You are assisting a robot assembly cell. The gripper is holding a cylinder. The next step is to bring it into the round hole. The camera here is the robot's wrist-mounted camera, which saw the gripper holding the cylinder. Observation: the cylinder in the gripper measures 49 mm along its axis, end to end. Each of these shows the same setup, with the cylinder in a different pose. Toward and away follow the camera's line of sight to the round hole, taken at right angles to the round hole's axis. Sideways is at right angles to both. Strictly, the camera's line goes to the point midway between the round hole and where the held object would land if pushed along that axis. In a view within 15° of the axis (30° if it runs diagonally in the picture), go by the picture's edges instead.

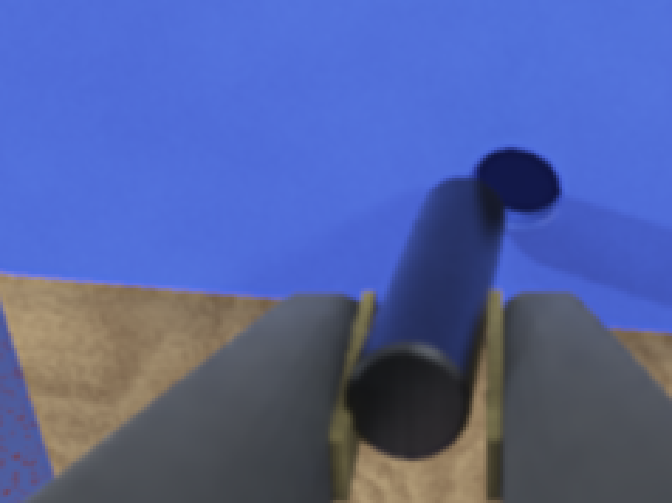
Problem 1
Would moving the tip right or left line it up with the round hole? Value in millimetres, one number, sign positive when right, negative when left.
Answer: 4
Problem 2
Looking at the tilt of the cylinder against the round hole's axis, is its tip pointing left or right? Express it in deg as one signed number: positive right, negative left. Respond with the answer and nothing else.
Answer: -1.3
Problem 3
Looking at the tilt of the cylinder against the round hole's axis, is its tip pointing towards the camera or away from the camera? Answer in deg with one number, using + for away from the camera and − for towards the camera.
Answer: 19.9
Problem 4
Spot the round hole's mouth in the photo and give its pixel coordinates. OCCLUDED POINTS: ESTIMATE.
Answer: (516, 189)
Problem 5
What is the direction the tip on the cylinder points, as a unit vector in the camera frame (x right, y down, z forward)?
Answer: [0.03, -0.33, 0.95]

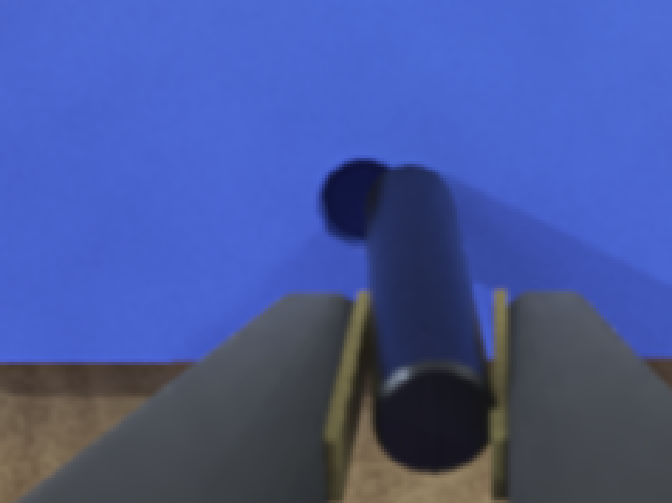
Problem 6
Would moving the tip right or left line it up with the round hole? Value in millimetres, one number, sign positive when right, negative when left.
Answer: -4
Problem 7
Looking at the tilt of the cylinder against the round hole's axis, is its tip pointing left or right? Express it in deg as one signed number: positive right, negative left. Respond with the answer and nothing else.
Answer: -5.3
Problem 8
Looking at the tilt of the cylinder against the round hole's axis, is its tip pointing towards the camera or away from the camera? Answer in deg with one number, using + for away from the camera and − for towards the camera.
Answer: 2.3
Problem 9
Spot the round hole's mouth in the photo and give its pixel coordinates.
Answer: (365, 206)
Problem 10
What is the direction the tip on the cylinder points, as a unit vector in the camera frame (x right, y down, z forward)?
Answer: [-0.12, -0.38, 0.92]

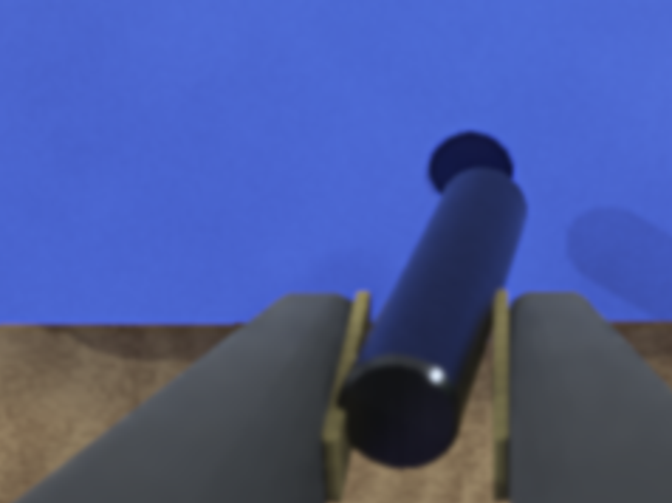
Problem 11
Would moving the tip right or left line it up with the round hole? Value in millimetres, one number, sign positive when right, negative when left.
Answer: -2
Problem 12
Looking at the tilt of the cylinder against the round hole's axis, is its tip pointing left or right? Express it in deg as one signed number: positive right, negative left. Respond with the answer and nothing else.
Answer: 6.7
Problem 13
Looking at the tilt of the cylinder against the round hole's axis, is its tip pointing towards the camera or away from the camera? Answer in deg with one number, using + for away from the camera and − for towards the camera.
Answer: 1.5
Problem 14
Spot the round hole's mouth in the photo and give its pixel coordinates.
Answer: (471, 175)
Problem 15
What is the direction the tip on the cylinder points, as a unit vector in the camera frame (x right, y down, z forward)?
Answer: [0.09, -0.36, 0.93]

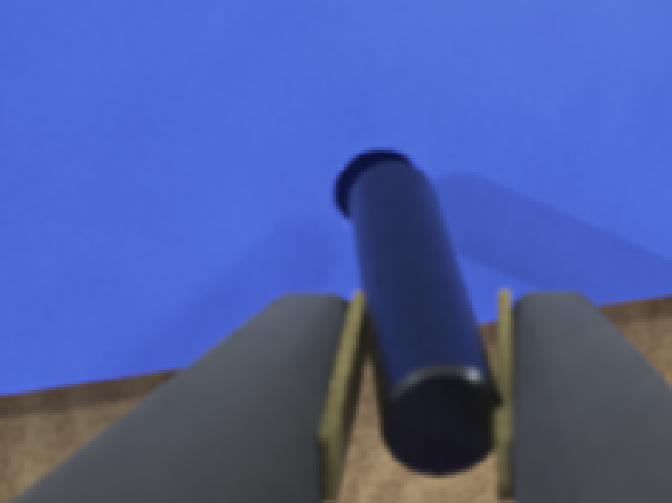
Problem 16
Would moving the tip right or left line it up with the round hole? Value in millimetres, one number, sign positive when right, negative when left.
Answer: -1
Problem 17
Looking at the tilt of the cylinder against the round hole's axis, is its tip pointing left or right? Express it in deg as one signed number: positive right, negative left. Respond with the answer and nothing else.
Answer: 5.2
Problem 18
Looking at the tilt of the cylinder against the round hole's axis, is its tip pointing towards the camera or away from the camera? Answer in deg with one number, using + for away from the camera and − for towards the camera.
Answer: 6.6
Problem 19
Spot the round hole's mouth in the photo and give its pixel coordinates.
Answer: (379, 193)
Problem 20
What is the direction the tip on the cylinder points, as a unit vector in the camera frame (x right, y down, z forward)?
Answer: [-0.17, -0.39, 0.91]

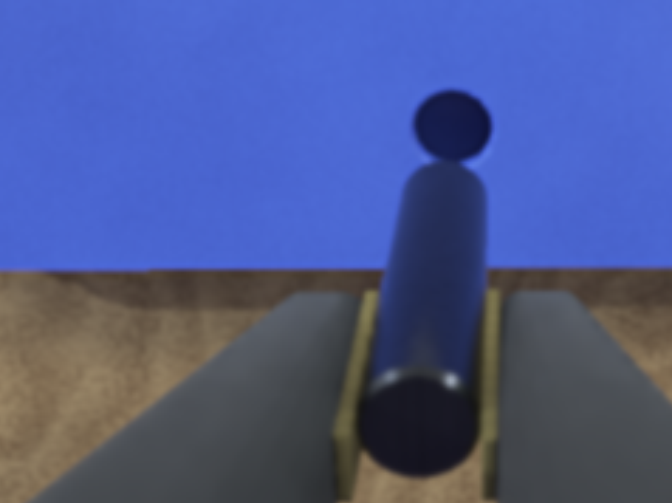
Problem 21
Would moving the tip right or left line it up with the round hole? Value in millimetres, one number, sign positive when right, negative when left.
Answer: 0
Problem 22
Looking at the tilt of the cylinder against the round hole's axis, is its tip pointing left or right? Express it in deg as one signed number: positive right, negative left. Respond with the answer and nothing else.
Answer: 0.0
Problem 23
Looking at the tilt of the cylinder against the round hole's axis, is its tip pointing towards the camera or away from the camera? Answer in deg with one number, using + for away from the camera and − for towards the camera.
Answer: 0.0
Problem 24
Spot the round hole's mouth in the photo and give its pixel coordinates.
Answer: (452, 130)
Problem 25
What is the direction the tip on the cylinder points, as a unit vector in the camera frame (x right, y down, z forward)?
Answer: [-0.02, -0.39, 0.92]
